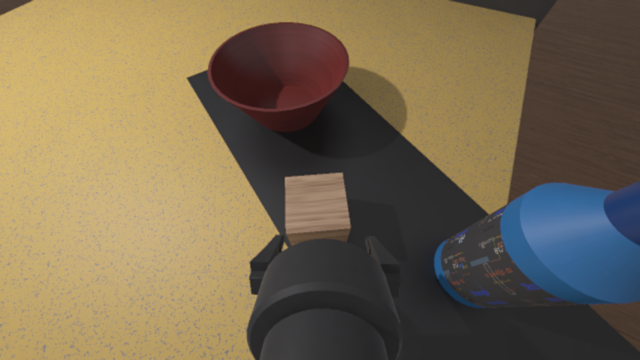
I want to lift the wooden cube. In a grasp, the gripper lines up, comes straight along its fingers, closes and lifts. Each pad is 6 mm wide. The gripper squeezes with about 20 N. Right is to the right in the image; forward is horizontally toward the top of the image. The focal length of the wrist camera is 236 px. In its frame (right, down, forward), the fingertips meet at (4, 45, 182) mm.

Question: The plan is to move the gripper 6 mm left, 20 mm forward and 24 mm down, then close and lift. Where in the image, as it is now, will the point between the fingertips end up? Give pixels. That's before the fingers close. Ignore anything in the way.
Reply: (317, 223)

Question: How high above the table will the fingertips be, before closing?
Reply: 41 mm

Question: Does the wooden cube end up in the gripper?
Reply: Yes

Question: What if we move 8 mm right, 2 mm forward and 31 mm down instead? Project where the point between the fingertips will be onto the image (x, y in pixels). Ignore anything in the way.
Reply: (333, 244)

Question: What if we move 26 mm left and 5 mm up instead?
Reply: (290, 236)
